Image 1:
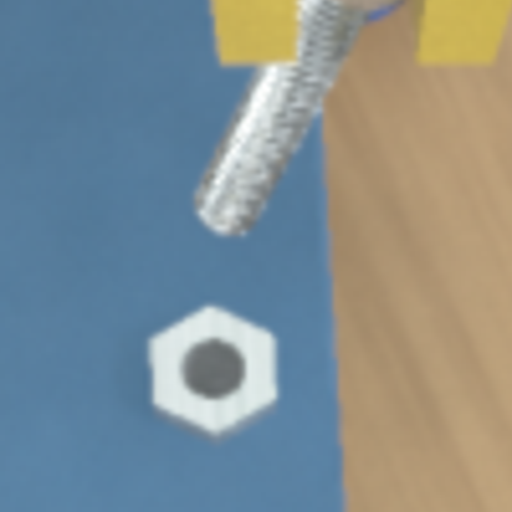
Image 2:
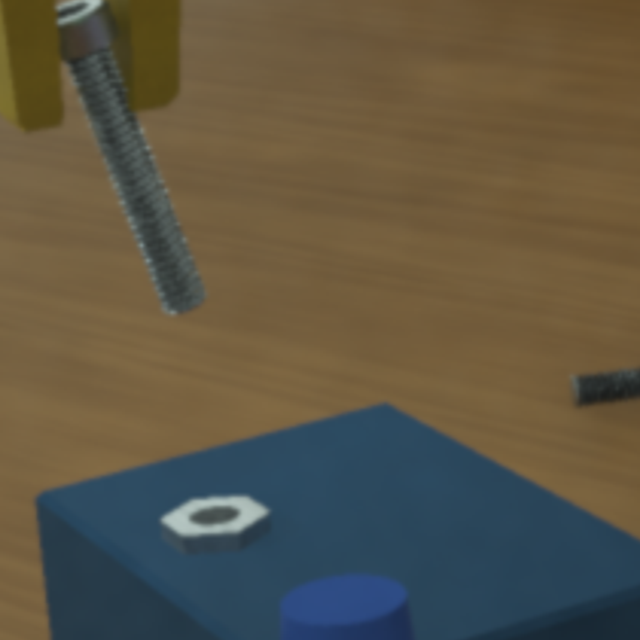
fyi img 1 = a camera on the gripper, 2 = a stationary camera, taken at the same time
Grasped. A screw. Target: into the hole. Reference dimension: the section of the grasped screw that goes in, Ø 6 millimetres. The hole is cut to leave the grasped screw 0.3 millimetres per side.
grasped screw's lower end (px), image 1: (226, 206)
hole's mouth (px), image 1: (213, 368)
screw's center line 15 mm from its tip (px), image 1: (275, 112)
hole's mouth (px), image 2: (214, 515)
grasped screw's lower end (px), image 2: (185, 303)
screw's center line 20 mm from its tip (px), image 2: (129, 162)
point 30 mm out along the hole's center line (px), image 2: (192, 290)
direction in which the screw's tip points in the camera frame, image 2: [0.30, 0.90, 0.32]
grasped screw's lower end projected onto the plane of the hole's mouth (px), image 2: (207, 519)
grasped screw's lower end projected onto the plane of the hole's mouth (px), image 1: (227, 361)

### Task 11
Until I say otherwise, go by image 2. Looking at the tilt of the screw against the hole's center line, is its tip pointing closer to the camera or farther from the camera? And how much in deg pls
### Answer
5° farther

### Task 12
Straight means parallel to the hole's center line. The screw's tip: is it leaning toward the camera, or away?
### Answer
away

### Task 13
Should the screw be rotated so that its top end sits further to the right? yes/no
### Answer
yes

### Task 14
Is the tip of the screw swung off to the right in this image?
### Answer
Yes.

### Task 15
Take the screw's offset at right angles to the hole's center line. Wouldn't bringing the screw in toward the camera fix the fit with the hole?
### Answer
No
